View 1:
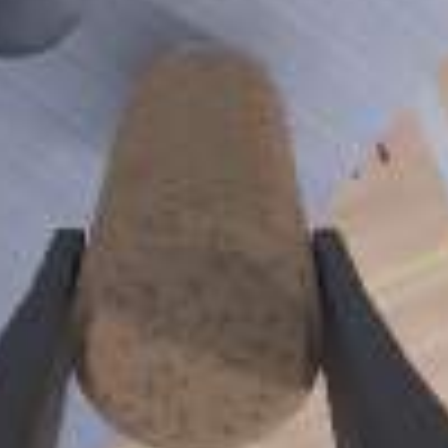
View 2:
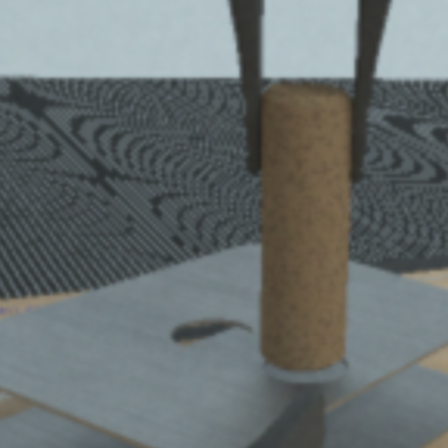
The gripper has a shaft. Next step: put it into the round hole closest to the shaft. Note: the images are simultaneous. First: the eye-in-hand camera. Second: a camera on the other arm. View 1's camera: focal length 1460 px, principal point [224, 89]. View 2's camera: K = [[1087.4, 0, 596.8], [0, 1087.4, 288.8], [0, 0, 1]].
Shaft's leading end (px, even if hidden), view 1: [203, 127]
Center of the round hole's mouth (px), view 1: [210, 123]
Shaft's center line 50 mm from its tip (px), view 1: [199, 245]
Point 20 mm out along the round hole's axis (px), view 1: [211, 161]
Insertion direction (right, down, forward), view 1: [-0.02, -0.22, 0.97]
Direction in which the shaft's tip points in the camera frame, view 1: [0.00, -0.23, 0.97]
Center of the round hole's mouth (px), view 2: [306, 365]
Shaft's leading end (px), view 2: [303, 358]
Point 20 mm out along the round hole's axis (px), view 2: [308, 300]
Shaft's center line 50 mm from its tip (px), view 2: [306, 188]
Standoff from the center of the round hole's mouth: 2.4 mm
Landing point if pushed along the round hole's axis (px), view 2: [303, 365]
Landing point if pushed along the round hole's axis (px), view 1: [203, 123]
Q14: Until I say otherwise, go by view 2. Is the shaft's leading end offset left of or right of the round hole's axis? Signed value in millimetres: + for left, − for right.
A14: 0.9
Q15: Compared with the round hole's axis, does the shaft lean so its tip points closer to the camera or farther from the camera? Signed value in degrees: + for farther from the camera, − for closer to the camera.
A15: 0.2
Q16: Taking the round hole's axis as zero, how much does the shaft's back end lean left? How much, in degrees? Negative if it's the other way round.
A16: 0.6
